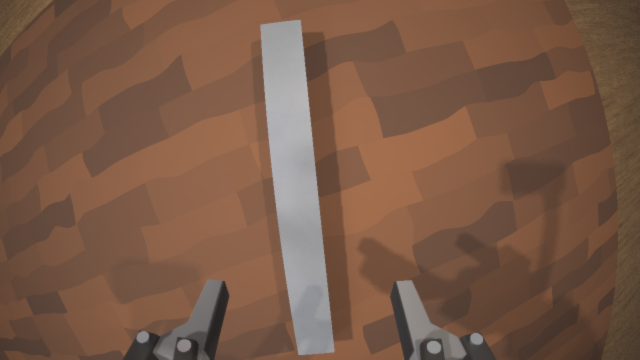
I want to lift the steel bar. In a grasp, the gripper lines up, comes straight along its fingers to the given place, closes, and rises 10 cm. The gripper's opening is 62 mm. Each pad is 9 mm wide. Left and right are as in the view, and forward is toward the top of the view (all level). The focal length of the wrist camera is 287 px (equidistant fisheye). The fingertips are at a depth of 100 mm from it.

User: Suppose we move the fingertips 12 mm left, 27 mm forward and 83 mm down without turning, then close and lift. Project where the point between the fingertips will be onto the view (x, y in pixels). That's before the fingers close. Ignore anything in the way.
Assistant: [291, 192]

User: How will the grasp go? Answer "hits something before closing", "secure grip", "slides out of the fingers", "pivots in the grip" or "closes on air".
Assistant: secure grip
